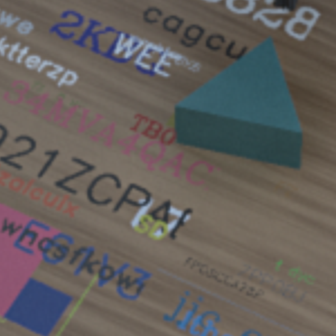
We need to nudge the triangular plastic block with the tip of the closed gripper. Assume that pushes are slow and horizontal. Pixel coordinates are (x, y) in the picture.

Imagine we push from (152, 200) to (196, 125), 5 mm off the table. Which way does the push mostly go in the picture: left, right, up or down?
up

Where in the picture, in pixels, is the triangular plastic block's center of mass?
(249, 109)

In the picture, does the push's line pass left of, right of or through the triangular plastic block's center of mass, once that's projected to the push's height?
Left of it

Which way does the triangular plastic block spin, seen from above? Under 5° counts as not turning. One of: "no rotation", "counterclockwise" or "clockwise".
clockwise
